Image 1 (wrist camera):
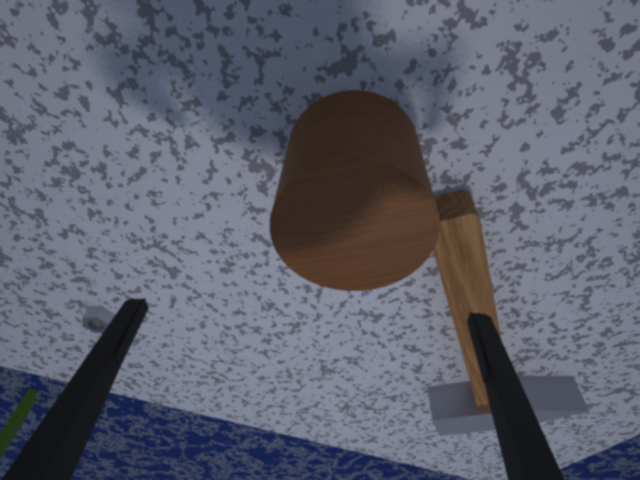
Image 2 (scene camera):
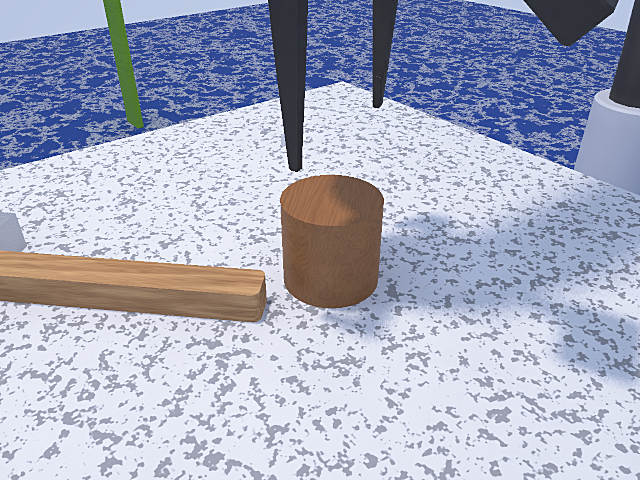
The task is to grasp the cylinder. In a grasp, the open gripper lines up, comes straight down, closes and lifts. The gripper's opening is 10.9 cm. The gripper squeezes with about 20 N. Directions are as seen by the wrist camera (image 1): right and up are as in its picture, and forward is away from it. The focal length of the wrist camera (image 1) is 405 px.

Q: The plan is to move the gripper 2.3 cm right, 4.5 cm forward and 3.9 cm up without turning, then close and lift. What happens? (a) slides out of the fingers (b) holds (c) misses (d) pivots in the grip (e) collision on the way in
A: b
